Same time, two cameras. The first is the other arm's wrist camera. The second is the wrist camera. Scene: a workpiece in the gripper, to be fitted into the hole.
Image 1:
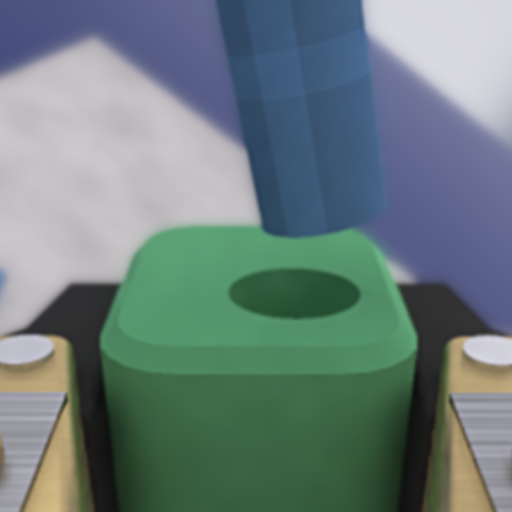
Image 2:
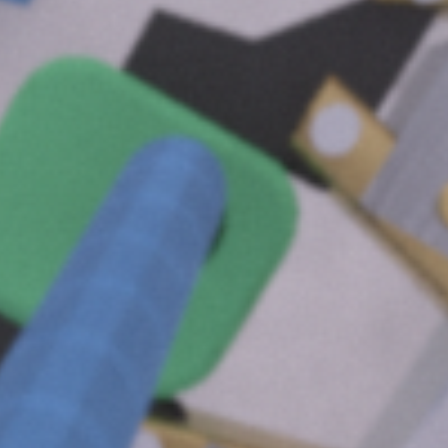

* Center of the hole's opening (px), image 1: (294, 291)
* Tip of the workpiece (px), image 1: (323, 213)
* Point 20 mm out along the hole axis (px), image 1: (301, 24)
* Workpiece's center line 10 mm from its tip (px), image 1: (302, 83)
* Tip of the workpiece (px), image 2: (171, 194)
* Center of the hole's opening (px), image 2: (169, 222)
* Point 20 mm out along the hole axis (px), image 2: (172, 228)
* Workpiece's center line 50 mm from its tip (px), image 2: (104, 329)
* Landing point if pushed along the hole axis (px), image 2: (170, 193)
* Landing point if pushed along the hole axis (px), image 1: (320, 285)
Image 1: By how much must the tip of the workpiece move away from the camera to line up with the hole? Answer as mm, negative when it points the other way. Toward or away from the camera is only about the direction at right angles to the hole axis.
-1.5
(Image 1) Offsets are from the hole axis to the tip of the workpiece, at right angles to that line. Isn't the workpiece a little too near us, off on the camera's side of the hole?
No
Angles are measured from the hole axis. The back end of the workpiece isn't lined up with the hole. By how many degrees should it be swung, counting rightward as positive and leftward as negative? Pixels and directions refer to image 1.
+11°
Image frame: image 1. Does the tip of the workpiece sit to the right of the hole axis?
Yes
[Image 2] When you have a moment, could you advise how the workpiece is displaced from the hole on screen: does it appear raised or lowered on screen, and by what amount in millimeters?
Raised, 2.6 mm
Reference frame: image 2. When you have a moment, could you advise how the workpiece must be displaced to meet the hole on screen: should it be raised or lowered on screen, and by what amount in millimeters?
Lowered, 2.6 mm
